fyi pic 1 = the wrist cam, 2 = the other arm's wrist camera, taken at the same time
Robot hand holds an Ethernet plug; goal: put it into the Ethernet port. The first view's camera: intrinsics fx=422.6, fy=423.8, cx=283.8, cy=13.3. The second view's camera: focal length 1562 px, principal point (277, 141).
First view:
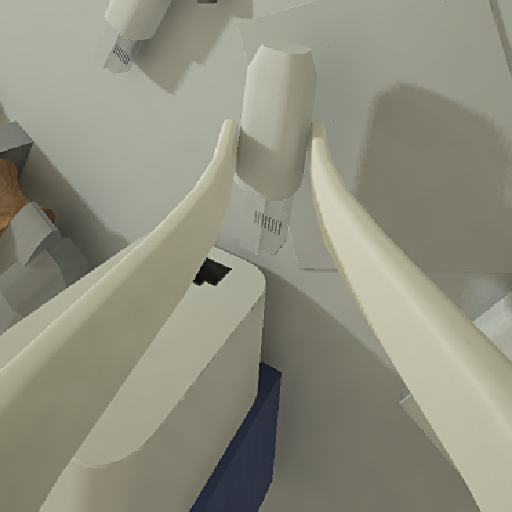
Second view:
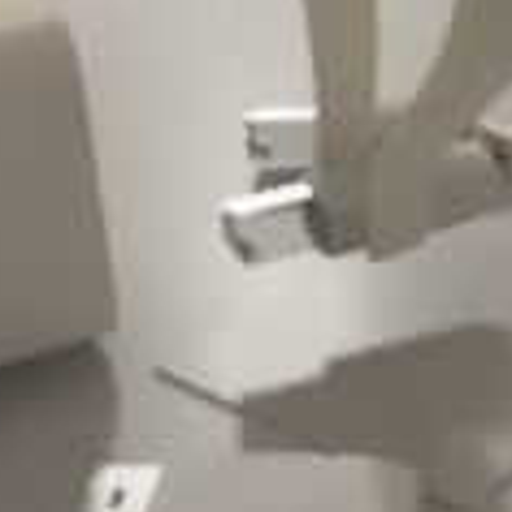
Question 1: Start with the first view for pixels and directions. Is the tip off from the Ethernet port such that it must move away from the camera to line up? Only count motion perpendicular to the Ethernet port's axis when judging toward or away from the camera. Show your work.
The first view: tip at (259, 238), Ethernet port at (205, 268)
The second view: tip at (232, 237), Ethernet port at (84, 260)
Let g be the gap along the axis, d the offset away from the first view's camera, and s the offset to the right in the first view
s ≈ 13.8 mm
In the first view it looks 6.0 mm out along the axis: 0.8 g + 0.6 d - 0.04 s = 6.0
In the second view it looks 25.0 mm out along the axis: 0.98 g - 0.18 d + 0.11 s = 25.0
Solving: g = 20.9 mm, d = -16.9 mm
=> Yes
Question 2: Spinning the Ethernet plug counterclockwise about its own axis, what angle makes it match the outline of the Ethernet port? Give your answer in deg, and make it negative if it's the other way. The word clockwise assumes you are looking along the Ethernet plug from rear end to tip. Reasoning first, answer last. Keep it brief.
Across its tip, its midline runs from (239, 228) to (280, 248)
Matched to the Ethernet port, that would run from (240, 228) to (280, 248)
So it's rolled about 1° counterclockwise
=> -1
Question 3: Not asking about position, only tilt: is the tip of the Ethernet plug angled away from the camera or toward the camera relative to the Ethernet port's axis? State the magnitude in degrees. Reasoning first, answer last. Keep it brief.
If it were straight, the Ethernet plug would be seen about 56° from end-on
It's seen about 53° from end-on
Its rear end leans 56 - 53 = 3° toward the camera, so its tip points away from the camera
=> 3° away
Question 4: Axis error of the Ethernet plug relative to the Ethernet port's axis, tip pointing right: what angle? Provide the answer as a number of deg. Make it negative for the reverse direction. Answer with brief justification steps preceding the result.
Tip at (259, 238)
30 mm back along its center line: (275, 122)
If it were straight, that would be at (268, 119)
The difference has a component of 6.6 px right
At about 4.24 px/mm, that's 6.6 / 4.24 = 1.6 mm
Its rear end leans asin(1.6 / 30) = 3° that way, so its tip points left
=> -3
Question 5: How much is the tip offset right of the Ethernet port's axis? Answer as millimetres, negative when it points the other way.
13.8
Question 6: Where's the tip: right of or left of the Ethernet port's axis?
Right
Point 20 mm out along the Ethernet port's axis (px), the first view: (209, 202)
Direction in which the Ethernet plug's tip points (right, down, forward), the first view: [-0.13, 0.98, 0.16]
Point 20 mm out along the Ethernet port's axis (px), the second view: (188, 232)
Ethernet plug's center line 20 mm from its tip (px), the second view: (340, 209)
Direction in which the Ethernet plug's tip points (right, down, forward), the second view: [-0.94, 0.23, -0.27]
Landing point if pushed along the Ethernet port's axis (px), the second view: (115, 269)
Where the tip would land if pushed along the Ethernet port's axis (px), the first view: (253, 317)
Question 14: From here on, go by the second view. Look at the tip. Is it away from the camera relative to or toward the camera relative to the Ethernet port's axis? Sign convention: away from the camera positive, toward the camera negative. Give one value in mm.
-21.6
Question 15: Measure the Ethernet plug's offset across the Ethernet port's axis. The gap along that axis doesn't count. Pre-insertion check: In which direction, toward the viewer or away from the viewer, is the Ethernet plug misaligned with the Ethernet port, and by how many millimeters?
Toward the viewer, 21.6 mm
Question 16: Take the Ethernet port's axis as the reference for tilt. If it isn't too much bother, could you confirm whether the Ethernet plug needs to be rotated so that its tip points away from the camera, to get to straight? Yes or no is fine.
No
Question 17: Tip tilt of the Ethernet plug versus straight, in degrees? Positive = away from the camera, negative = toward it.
+4°
